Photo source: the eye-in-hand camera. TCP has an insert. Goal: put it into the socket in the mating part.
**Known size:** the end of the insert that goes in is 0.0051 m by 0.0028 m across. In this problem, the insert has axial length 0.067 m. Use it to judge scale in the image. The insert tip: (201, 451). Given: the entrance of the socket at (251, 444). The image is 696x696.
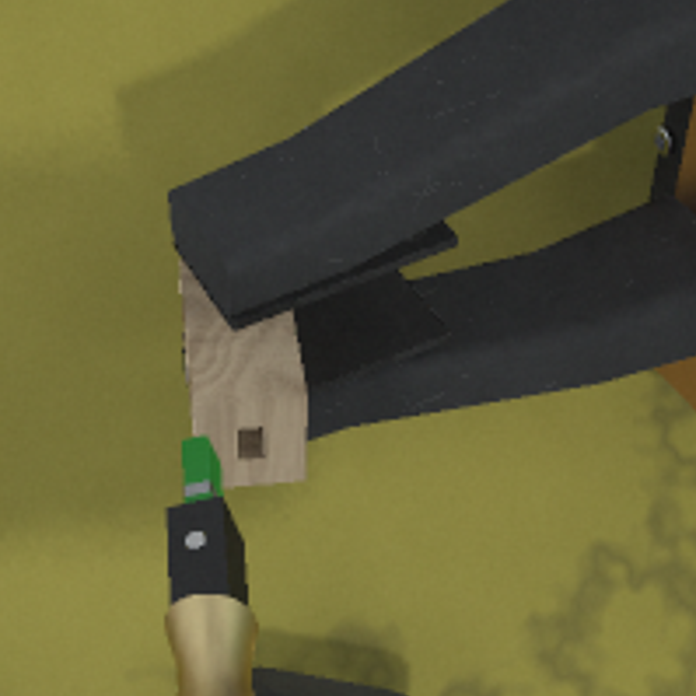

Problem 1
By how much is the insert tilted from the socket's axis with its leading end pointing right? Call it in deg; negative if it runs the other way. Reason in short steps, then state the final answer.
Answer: Leading end at (201, 451)
20 mm back along its center line: (211, 618)
If it were straight, that would be at (218, 614)
The difference has a component of 8.0 px left
At about 10.67 px/mm, that's 8.0 / 10.67 = 0.7 mm
Its back end leans asin(0.7 / 20) = 2° that way, so its leading end points right
Final answer: 2
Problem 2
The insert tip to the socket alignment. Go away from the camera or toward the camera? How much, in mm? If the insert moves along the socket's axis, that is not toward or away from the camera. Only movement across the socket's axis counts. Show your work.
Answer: Leading end at (201, 451), socket at (251, 444)
Gap along the axis ≈ 18.3 mm
Pushed straight in, it lands at (188, 325)
Its miss has a component of 125.4 px toward the camera
Scale that way ≈ 5.83 px/mm
Offset = 125.4 / 5.83 = 21.5 mm
Final answer: 21.5 mm away
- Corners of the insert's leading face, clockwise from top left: (180, 439), (207, 433), (221, 462), (195, 468)
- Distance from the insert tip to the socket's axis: 22.2 mm
